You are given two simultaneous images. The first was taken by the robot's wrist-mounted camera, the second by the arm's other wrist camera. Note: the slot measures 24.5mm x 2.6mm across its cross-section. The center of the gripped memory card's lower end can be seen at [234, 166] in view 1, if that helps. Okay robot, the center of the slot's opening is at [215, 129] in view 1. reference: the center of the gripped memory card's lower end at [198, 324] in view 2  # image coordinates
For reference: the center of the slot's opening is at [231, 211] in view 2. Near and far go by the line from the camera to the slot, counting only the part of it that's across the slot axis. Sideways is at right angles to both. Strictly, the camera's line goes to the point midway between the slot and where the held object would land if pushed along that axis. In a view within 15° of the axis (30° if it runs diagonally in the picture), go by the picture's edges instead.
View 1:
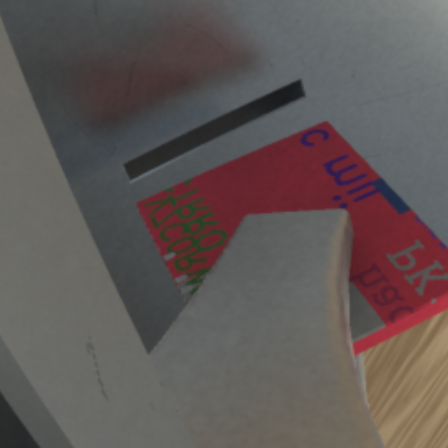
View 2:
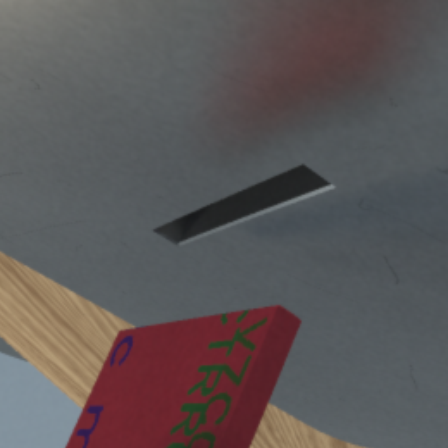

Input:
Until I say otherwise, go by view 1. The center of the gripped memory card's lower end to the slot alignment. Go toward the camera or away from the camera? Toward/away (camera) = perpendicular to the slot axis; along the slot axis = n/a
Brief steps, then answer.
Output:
View 1: leading end at [234, 166], slot at [215, 129]
View 2: leading end at [198, 324], slot at [231, 211]
Let g be the gap along the axis, d the offset away from view 1's camera, and s the offset to the right in view 1
s ≈ -0.8 mm
In view 1 it looks 4.7 mm out along the axis: 0.55 g + 0.83 d + 0.01 s = 4.7
In view 2 it looks 8.9 mm out along the axis: 0.91 g - 0.05 d + 0.41 s = 8.9
Solving: g = 10.1 mm, d = -1.0 mm
Answer: Away

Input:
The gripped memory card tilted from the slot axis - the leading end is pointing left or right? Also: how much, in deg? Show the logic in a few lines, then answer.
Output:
Leading end at [234, 166]
30 mm back along its center line: [353, 330]
If it were straight, that would be at [355, 326]
The difference has a component of 4.0 px left
At about 11.17 px/mm, that's 4.0 / 11.17 = 0.4 mm
Its rear end leans asin(0.4 / 30) = 1° that way, so its leading end points right
Answer: Right, 1 degree

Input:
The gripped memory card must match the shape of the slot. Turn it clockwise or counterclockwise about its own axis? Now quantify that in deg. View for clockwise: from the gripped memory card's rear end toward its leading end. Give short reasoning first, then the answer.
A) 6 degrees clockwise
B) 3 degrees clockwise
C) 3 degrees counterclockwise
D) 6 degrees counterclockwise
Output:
Across its leading end, its midline runs from [138, 209] to [327, 127]
Matched to the slot, that would run from [140, 213] to [326, 122]
So it's rolled about 3° clockwise
Answer: C
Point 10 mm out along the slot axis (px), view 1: [244, 167]
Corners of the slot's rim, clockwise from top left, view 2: [154, 230], [303, 166], [331, 186], [177, 244]
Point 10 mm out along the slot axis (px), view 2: [183, 318]
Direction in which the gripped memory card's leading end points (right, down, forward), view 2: [0.39, -0.90, 0.18]
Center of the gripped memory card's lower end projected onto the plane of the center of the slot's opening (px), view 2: [246, 214]
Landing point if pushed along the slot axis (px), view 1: [205, 127]

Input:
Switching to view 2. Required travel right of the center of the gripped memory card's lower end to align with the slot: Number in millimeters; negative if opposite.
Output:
-1.2

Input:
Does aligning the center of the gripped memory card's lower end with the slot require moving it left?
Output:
Yes
